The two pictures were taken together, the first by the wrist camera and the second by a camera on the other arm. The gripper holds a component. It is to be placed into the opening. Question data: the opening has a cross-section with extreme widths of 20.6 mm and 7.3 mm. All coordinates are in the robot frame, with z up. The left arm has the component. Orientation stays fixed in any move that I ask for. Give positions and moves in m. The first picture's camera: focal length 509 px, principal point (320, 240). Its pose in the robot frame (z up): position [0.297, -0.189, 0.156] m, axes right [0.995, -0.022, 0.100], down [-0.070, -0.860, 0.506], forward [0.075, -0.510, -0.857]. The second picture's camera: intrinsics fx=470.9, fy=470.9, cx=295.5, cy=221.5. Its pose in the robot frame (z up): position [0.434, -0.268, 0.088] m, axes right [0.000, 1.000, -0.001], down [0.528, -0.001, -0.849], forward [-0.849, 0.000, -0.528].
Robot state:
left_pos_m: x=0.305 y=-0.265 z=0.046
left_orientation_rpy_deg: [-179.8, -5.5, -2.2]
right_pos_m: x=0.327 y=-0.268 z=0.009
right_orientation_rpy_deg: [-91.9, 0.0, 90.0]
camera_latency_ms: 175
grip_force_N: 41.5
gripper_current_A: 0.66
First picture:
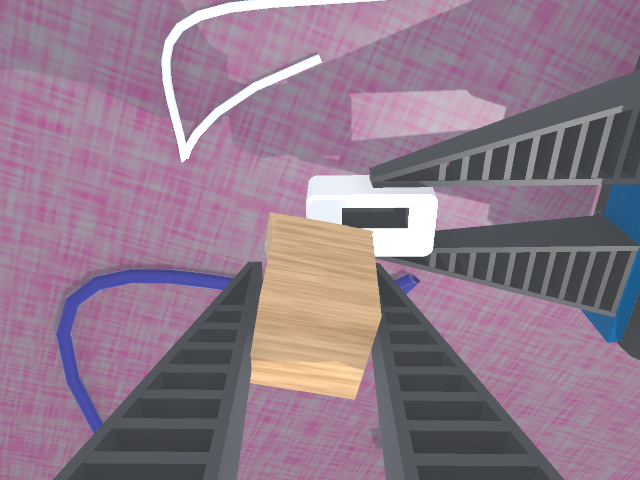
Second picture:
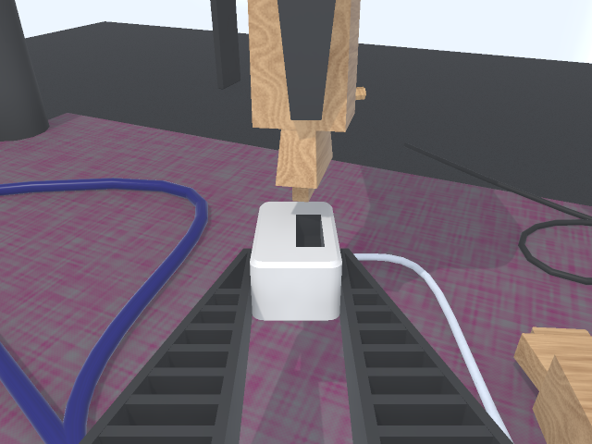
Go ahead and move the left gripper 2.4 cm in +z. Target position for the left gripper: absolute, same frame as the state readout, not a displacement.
x=0.305 y=-0.265 z=0.070
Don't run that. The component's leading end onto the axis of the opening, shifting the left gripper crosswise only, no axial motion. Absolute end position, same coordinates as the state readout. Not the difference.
x=0.322 y=-0.264 z=0.048
